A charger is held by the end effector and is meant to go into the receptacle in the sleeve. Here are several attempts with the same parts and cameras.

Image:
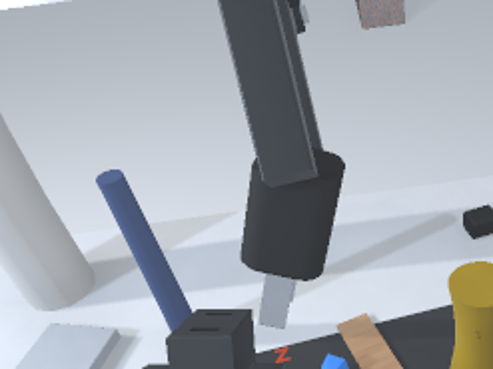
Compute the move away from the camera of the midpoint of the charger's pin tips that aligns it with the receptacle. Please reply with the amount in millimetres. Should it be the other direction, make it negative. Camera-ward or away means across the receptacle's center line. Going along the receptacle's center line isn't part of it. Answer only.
4.7
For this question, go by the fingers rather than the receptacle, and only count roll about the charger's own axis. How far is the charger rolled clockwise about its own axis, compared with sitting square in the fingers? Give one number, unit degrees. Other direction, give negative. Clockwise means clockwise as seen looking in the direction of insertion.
-7

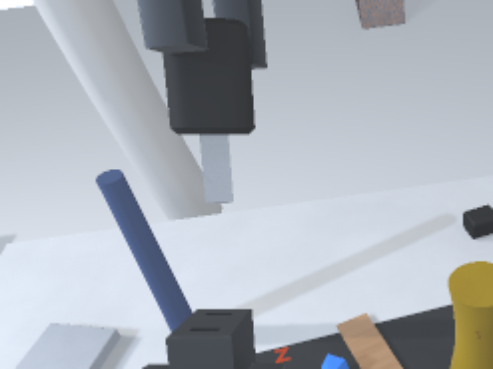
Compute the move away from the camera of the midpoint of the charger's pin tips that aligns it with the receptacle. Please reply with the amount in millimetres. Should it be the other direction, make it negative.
-4.3
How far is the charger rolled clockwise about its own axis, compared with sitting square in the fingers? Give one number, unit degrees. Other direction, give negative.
-25

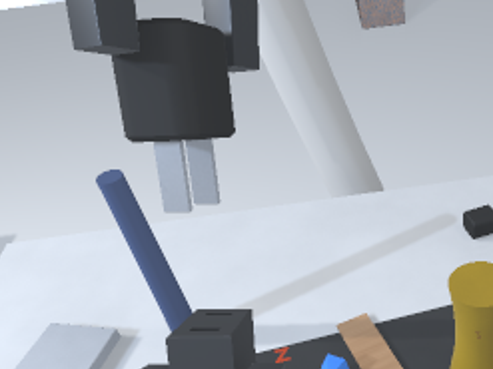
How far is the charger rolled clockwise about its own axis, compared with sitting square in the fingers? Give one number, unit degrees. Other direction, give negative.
-20

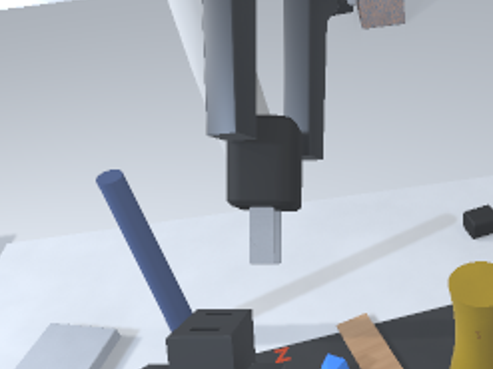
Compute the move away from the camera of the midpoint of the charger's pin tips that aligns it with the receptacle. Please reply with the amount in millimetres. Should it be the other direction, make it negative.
-20.5
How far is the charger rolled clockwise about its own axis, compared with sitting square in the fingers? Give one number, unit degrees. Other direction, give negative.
-26

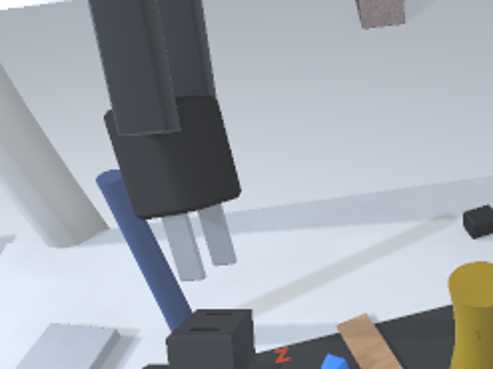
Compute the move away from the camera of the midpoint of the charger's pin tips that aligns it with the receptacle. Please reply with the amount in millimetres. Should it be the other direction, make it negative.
1.6
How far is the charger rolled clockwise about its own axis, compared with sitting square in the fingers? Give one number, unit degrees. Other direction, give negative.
21

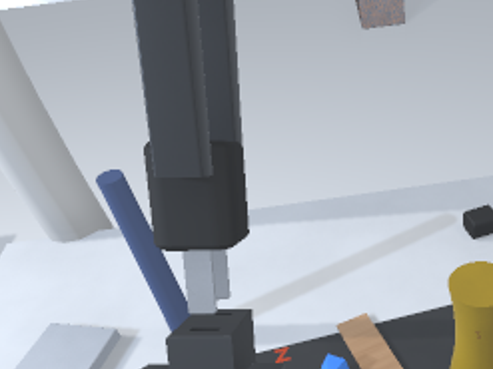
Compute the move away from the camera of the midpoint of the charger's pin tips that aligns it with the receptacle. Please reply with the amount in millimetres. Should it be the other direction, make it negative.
0.0
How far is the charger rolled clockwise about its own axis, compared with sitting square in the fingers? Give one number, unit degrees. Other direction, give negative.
0

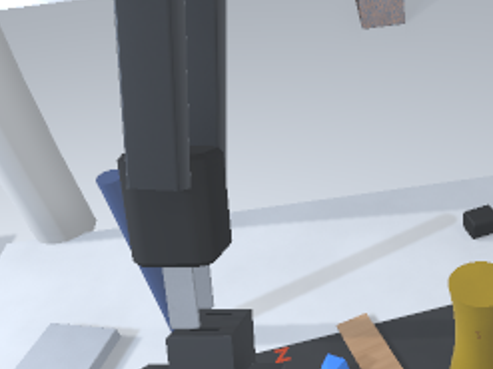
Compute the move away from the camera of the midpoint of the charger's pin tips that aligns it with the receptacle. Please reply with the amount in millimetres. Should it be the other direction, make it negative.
3.0
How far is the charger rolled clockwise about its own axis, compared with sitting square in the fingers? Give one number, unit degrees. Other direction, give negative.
0

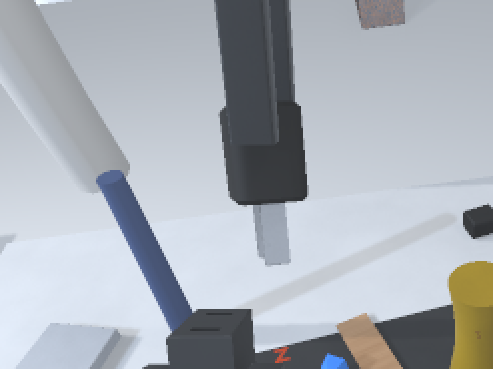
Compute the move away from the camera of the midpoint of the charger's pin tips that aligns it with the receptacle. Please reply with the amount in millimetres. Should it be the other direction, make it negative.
-8.9
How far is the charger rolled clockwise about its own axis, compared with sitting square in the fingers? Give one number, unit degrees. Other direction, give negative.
-19
